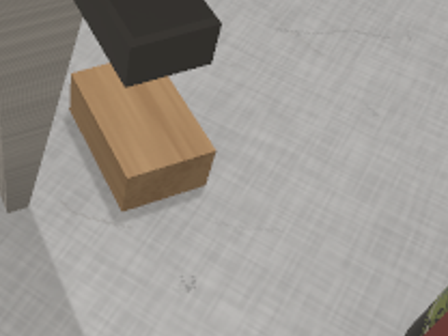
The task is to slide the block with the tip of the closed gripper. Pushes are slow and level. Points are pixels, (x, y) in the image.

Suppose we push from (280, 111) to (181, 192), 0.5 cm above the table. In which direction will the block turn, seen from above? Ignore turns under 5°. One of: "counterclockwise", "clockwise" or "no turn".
clockwise

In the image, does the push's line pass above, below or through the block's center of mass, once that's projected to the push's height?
Below it

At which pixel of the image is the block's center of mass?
(137, 128)
